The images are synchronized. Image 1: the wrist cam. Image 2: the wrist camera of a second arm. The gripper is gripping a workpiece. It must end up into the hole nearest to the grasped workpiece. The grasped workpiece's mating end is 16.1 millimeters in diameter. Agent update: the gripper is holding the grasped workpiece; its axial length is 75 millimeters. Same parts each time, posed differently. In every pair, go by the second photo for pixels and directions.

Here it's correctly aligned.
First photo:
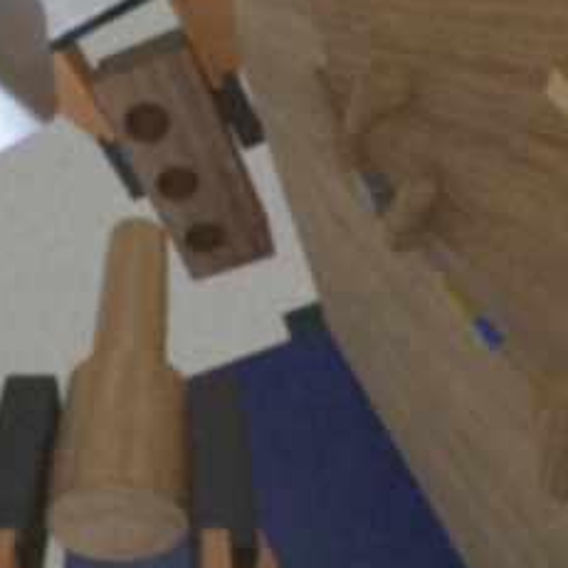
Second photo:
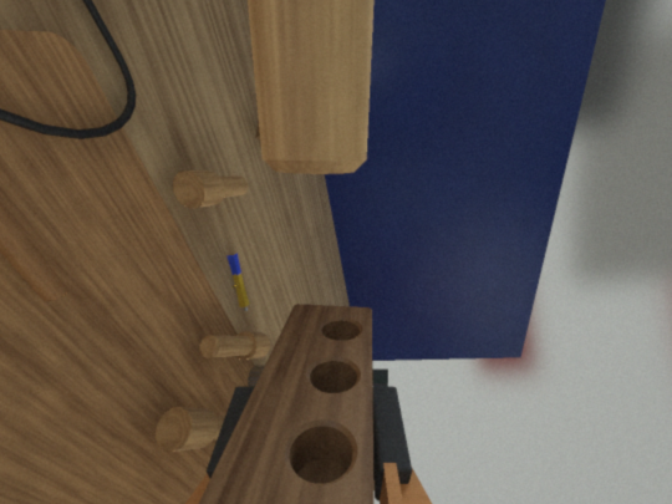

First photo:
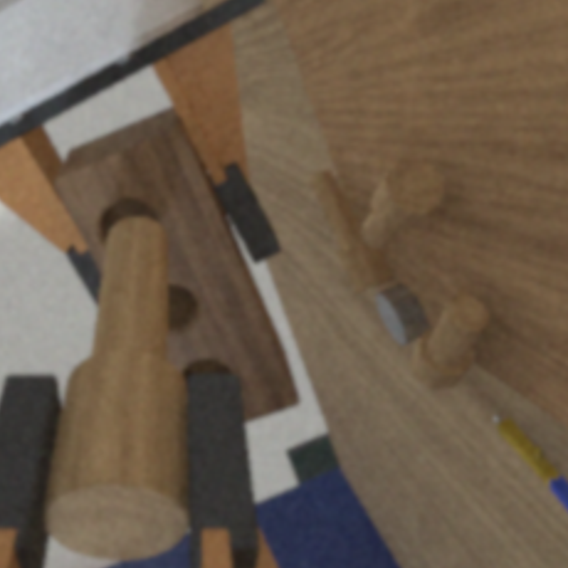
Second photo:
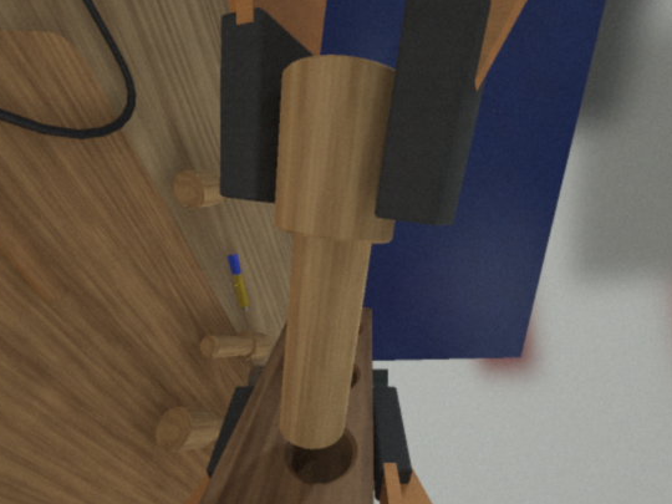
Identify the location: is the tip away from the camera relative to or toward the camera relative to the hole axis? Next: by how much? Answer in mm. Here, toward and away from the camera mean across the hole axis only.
Away, 1.5 mm
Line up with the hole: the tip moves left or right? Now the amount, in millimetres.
Right, 2.3 mm
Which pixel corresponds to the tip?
(311, 429)
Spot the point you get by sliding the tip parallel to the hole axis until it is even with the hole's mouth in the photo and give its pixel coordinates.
(312, 444)
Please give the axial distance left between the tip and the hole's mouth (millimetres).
5.5 mm

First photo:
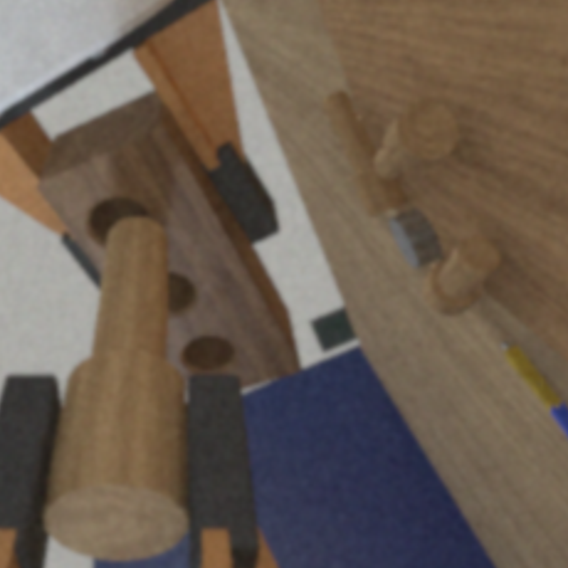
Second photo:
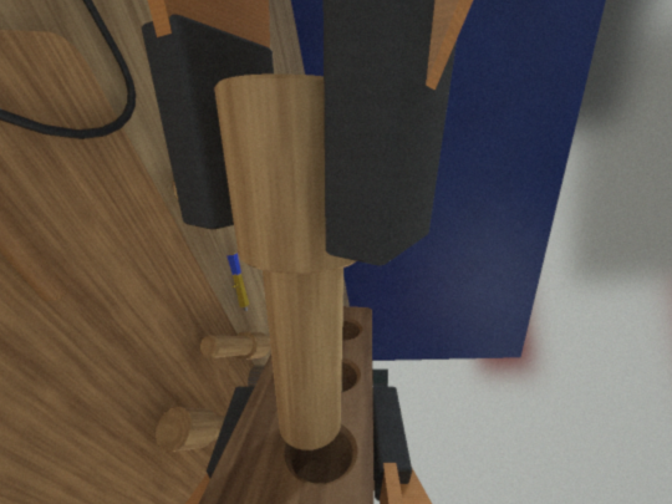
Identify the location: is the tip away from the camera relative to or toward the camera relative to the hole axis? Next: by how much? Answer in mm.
Away, 5.2 mm
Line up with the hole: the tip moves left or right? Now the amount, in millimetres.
Right, 2.6 mm
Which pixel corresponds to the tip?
(310, 427)
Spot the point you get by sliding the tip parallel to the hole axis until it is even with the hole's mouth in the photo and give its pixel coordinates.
(310, 432)
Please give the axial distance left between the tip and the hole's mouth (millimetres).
2.1 mm

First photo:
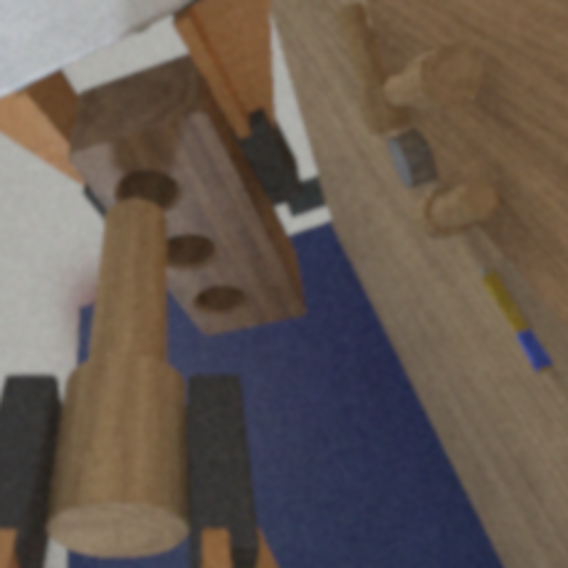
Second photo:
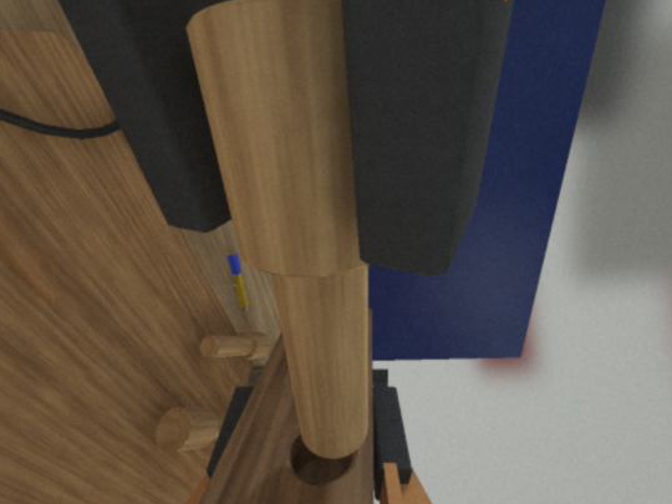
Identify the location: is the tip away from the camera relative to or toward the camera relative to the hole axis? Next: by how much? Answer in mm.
Toward, 0.2 mm
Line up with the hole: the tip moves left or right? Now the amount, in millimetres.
Left, 3.4 mm
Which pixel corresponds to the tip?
(334, 430)
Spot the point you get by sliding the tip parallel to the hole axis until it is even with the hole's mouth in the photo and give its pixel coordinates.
(334, 449)
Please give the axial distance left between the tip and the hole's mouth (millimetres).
7.0 mm

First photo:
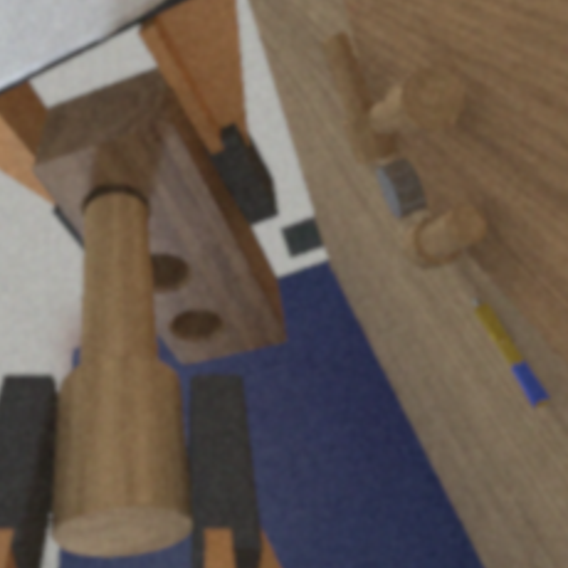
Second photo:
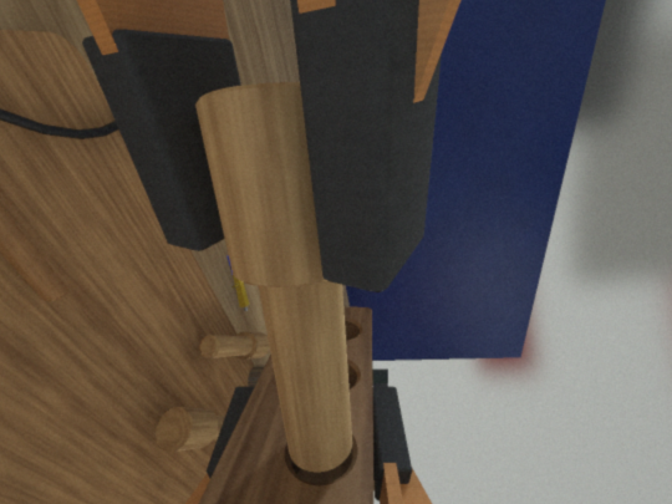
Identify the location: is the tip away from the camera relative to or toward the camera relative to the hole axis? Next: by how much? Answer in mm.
0.0 mm
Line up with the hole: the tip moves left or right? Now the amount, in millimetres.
0.0 mm
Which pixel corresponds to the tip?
(321, 447)
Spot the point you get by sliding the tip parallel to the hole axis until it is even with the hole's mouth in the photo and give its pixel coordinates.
(321, 449)
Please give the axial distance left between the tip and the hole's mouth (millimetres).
0.7 mm
